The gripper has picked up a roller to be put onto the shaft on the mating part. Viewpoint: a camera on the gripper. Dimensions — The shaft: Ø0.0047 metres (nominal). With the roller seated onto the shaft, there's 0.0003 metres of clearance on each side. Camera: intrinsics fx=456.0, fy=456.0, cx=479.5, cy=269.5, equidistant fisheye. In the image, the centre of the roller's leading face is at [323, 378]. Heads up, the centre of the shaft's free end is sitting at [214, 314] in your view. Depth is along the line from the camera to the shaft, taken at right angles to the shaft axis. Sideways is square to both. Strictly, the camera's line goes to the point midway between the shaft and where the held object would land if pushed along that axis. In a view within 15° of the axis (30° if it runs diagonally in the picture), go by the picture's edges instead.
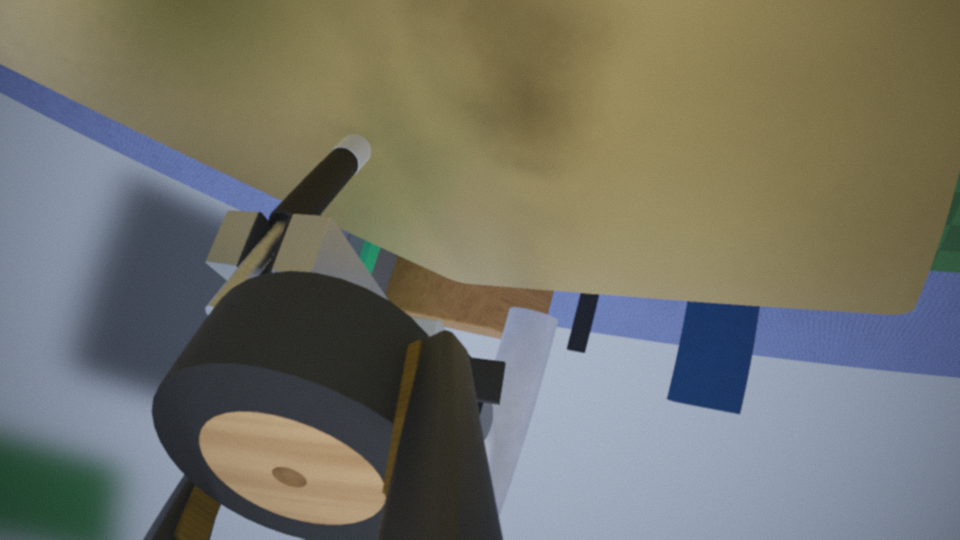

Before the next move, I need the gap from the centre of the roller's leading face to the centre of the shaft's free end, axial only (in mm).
5
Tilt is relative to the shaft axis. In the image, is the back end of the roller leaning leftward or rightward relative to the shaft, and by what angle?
Rightward, 3°
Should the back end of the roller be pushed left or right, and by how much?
Left, 3°
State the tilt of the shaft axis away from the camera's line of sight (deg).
62
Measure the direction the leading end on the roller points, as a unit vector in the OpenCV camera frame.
[0.00, -0.51, 0.86]
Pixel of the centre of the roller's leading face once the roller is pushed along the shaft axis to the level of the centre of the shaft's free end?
[334, 356]
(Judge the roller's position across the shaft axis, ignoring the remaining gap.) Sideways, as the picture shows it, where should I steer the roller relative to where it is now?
Further left
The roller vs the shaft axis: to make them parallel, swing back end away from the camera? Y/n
yes
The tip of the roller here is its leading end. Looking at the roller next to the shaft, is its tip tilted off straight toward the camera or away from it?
Its tip is tilted off away from the camera.
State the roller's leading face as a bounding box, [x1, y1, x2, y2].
[208, 269, 450, 454]
